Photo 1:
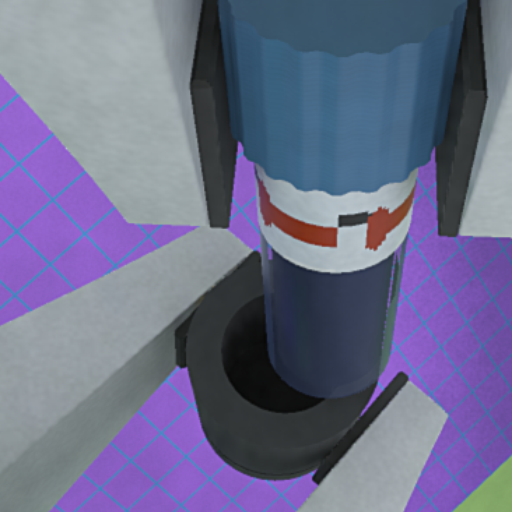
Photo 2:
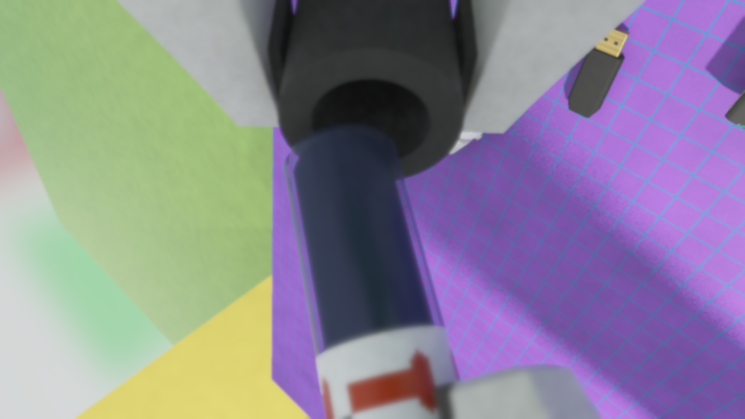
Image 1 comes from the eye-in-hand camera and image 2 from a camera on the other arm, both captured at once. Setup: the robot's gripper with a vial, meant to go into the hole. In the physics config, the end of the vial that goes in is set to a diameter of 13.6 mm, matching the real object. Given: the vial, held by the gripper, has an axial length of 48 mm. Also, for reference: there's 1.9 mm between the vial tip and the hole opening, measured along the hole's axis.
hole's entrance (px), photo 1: (284, 351)
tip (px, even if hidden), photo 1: (329, 349)
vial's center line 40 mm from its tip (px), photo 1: (339, 63)
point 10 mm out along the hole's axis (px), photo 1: (289, 326)
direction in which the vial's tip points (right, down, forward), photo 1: [-0.02, 0.50, 0.86]
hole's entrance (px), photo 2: (370, 125)
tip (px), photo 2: (338, 153)
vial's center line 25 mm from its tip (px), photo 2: (385, 361)
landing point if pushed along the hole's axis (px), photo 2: (339, 141)
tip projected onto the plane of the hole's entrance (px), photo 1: (327, 353)

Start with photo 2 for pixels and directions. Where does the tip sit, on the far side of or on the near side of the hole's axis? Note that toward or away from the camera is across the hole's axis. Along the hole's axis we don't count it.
far side

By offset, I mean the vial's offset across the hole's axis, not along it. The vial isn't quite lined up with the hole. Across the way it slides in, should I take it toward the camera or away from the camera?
toward

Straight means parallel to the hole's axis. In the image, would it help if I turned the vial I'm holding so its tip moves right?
Yes

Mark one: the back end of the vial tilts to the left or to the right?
right

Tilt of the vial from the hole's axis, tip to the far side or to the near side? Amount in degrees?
near side, 9.8 degrees

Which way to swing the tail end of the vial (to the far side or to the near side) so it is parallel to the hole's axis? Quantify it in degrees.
near side, 9.8 degrees

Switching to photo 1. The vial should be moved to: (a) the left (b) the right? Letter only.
a

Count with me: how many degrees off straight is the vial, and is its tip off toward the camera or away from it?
15.3 degrees, toward the camera.

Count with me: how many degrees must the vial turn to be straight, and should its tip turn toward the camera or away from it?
15.3 degrees, away from the camera.
